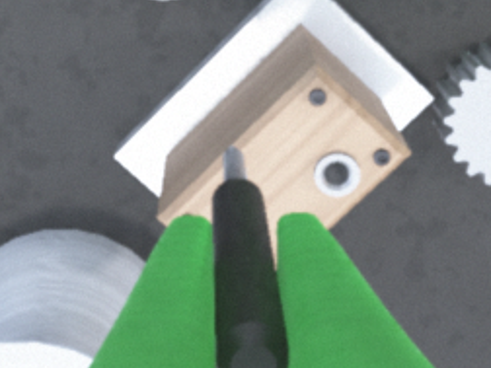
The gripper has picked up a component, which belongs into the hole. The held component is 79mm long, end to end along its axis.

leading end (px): (232, 146)
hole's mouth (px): (337, 175)
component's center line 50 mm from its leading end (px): (243, 257)
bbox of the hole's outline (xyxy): [324, 163, 350, 187]
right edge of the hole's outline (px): (350, 173)
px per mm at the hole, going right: 4.1
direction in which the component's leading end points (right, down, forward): [0.02, -0.16, 0.99]
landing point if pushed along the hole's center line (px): (230, 114)
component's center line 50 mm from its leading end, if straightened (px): (239, 267)
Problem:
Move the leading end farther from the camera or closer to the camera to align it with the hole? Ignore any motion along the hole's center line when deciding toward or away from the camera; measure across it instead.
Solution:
farther
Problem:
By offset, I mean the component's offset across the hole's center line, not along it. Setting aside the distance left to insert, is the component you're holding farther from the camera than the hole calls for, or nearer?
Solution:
Nearer
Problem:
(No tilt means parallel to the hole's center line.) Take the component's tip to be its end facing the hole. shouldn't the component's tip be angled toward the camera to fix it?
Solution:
yes
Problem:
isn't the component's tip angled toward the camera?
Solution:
no
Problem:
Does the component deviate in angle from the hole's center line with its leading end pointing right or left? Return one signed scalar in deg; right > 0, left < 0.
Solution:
-1.1
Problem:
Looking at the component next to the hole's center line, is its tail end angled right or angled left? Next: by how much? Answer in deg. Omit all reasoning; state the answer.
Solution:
right, 1.1°
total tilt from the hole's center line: 2.1°
